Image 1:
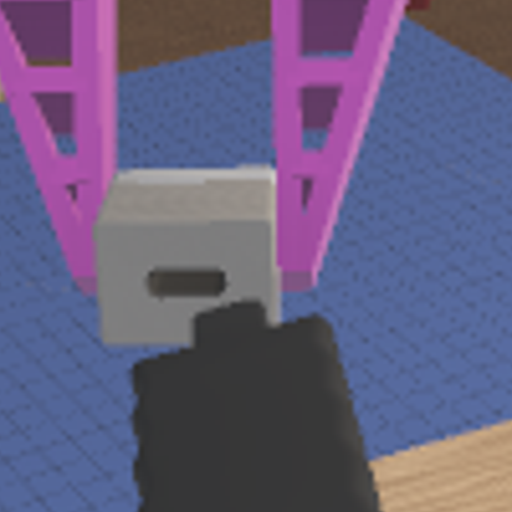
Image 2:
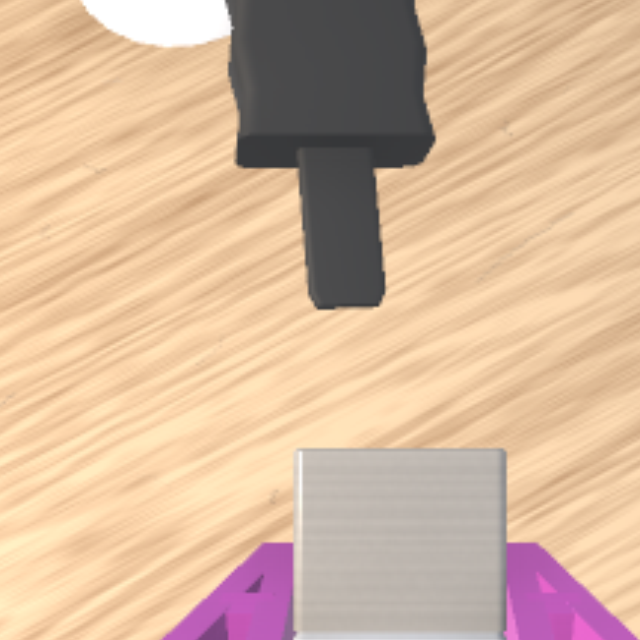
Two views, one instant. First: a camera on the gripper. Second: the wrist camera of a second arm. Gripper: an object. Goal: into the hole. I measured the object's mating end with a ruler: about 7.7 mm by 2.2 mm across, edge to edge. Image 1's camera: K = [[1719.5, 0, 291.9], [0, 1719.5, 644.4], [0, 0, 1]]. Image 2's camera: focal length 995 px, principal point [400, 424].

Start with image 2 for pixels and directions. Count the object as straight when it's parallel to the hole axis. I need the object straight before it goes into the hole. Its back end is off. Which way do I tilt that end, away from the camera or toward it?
Toward the camera.

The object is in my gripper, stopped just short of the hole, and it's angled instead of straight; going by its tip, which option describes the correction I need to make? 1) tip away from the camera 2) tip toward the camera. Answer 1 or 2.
1

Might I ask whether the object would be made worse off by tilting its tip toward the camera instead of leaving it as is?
Yes

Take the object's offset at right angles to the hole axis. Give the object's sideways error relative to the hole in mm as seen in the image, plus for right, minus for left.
-5.2 mm

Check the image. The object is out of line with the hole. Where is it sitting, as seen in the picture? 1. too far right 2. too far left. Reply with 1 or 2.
2

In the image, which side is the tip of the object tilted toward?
Right

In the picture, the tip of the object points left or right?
right

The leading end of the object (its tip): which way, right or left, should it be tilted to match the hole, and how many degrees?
Left, 5°
